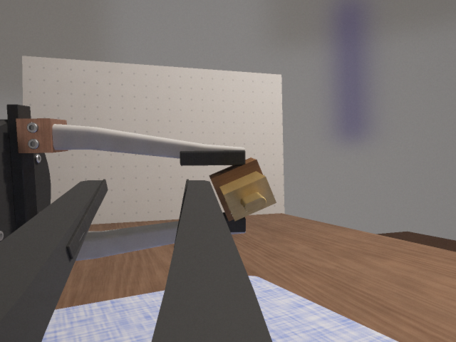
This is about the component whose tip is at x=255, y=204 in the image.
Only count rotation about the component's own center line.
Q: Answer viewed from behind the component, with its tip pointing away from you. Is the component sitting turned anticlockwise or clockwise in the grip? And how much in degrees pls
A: Clockwise, 22.3 degrees

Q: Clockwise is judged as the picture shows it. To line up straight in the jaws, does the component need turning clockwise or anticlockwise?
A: Clockwise

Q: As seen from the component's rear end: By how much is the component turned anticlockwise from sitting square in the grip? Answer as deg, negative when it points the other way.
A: -22.3

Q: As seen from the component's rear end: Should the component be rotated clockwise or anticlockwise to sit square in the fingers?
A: Anticlockwise
